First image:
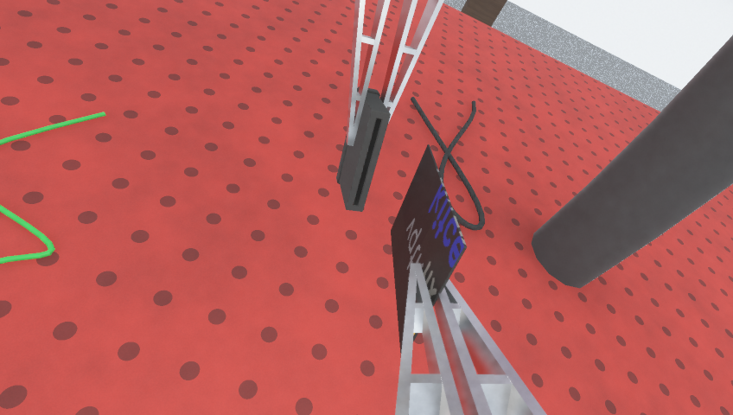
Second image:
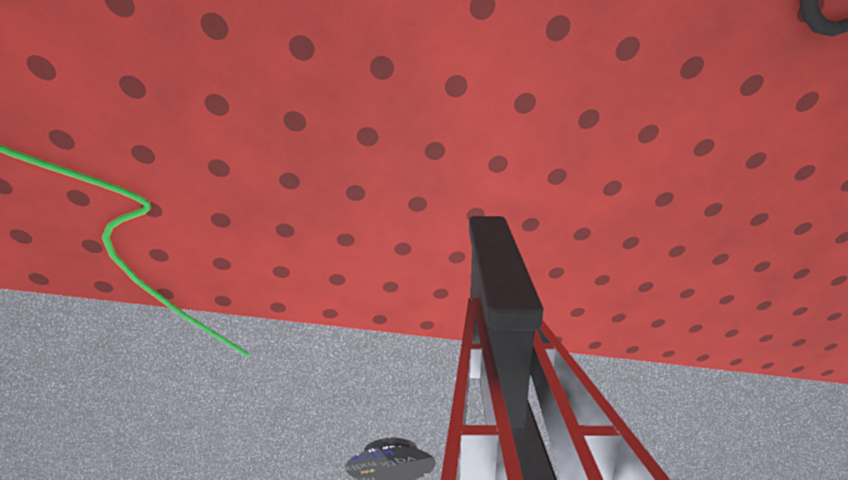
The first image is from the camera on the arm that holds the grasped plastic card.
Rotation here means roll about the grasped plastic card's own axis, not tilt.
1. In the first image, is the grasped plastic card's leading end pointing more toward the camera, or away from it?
away
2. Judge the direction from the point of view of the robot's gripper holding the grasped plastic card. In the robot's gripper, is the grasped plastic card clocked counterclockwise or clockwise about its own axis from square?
clockwise
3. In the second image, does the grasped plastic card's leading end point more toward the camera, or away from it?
toward
